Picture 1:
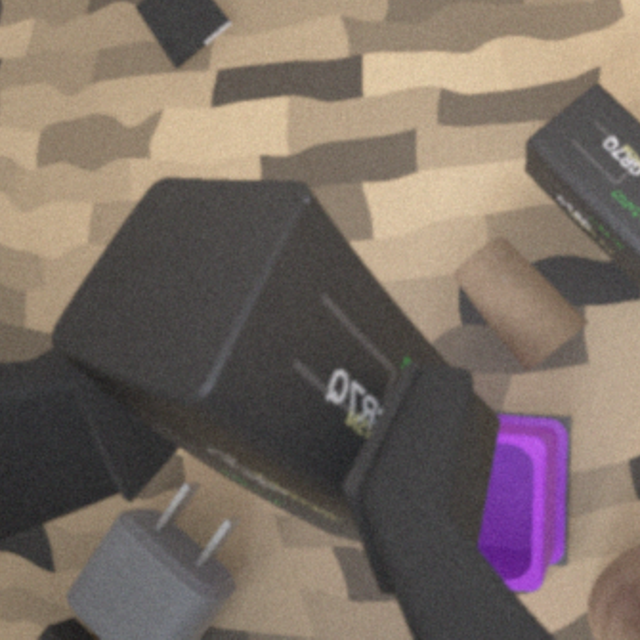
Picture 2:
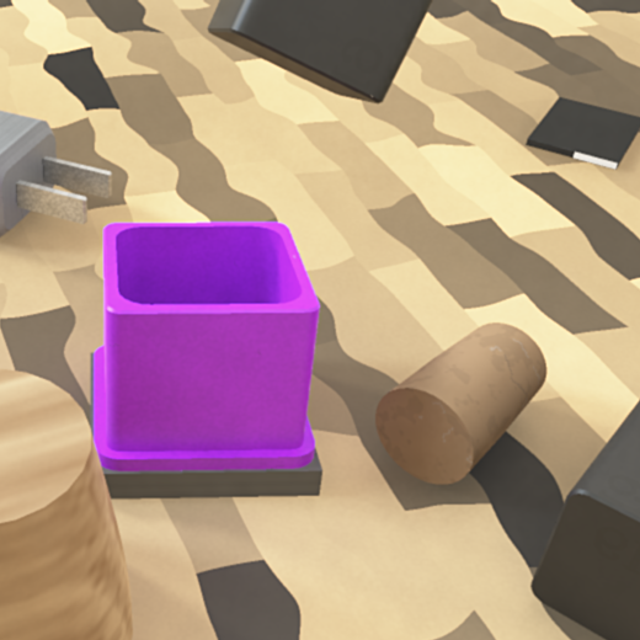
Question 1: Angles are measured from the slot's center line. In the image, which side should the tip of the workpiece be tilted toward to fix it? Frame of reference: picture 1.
Left

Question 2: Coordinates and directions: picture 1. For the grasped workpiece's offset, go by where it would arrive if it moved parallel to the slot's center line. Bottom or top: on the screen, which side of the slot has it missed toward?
top

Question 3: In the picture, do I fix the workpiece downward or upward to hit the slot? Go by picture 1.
Fix it downward in the picture.

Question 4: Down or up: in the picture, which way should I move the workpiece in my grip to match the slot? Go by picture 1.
down

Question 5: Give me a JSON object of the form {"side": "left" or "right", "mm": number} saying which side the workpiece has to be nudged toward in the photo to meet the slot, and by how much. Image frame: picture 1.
{"side": "left", "mm": 1.0}

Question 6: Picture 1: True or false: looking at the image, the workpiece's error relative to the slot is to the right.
True

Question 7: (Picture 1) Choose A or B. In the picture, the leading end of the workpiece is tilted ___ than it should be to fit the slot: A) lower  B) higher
A

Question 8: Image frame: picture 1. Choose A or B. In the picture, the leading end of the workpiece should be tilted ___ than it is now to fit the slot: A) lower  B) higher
B

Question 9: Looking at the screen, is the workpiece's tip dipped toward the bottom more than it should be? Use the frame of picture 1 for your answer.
Yes
